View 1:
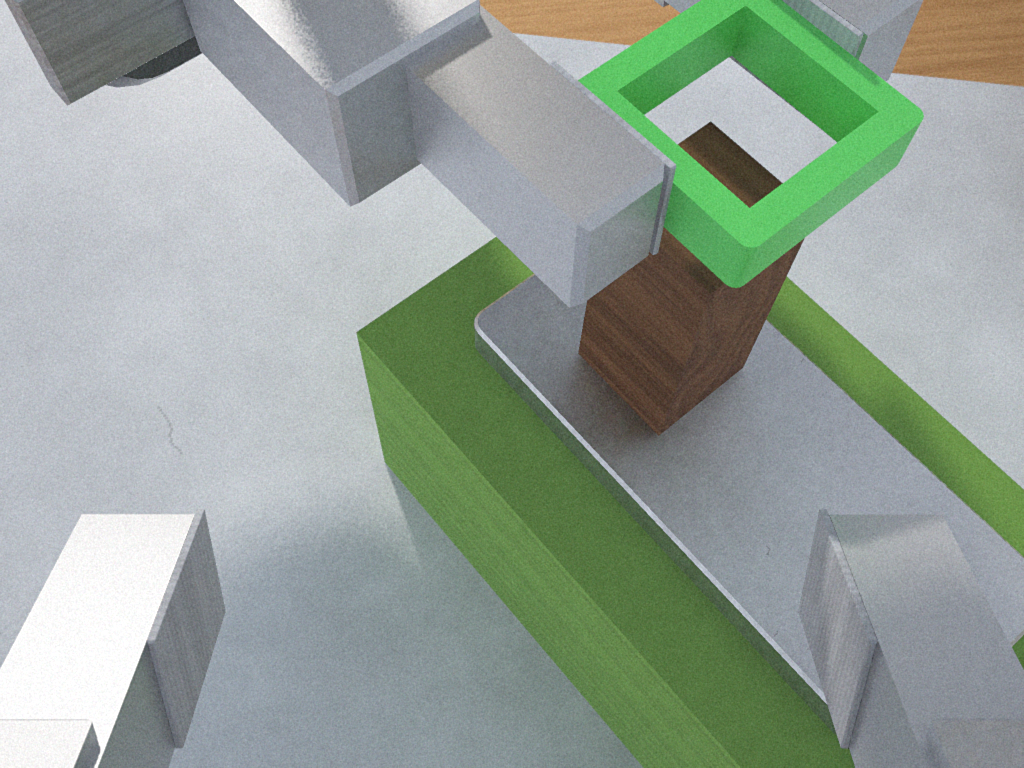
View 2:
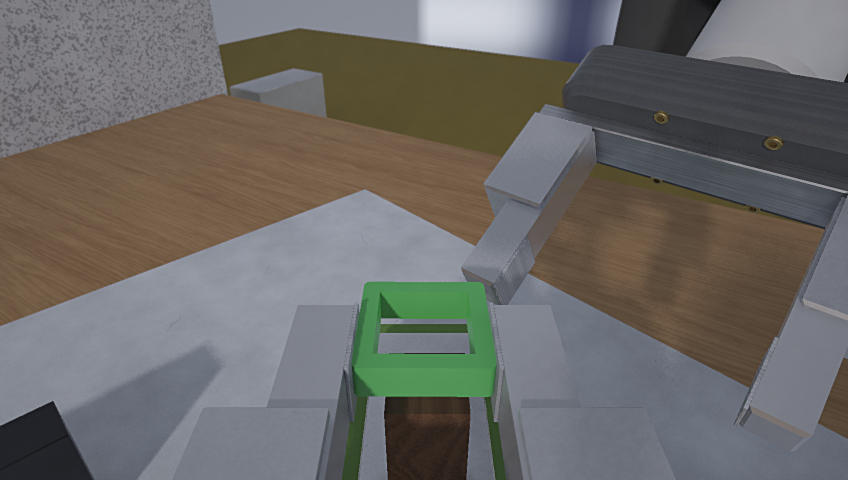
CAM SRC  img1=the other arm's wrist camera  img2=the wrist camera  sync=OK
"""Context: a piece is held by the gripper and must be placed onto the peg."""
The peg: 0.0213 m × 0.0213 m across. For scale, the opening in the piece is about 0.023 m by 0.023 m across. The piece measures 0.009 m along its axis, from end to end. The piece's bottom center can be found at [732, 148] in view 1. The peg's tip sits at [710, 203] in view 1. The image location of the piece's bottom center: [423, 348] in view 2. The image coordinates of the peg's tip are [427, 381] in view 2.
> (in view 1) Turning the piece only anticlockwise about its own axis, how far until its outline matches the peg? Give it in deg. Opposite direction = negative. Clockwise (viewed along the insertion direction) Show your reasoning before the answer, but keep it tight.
Across its bottom, its midline runs from [649, 76] to [821, 225]
Matched to the peg, that would run from [649, 76] to [821, 225]
So it's rolled about 0°
Answer: 0
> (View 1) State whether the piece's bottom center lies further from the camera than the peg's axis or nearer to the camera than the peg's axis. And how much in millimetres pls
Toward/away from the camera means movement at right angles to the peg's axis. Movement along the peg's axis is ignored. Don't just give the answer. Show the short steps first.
View 1: bottom at [732, 148], peg at [710, 203]
View 2: bottom at [423, 348], peg at [427, 381]
Let g be the gap along the axis, d the offset away from view 1's camera, and s the offset to the right in view 1
s ≈ 0.5 mm
In view 1 it looks 7.7 mm out along the axis: 0.62 g + 0.79 d = 7.7
In view 2 it looks 8.0 mm out along the axis: 0.69 g - 0.37 d + 0.62 s = 8.0
Solving: g = 11.5 mm, d = 0.7 mm
Answer: further, 0.7 mm
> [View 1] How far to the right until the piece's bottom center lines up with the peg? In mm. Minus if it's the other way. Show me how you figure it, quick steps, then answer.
Bottom at [732, 148], peg at [710, 203]
Gap along the axis ≈ 11.5 mm
Pushed straight on, it lands at [715, 200]
Its miss has a component of 3.6 px to the right
Scale that way ≈ 7.1 px/mm
Offset = 3.6 / 7.1 = 0.5 mm
Answer: -0.5
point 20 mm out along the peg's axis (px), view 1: [741, 107]
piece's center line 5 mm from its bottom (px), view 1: [740, 123]
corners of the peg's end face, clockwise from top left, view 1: [604, 194], [710, 121], [817, 212], [710, 294]
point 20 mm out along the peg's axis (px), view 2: [427, 322]
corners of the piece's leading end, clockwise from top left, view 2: [366, 308], [481, 308], [494, 397], [353, 397]
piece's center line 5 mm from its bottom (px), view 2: [424, 333]
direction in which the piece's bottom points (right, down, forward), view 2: [-0.01, 0.86, 0.52]
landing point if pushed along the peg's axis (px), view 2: [423, 381]
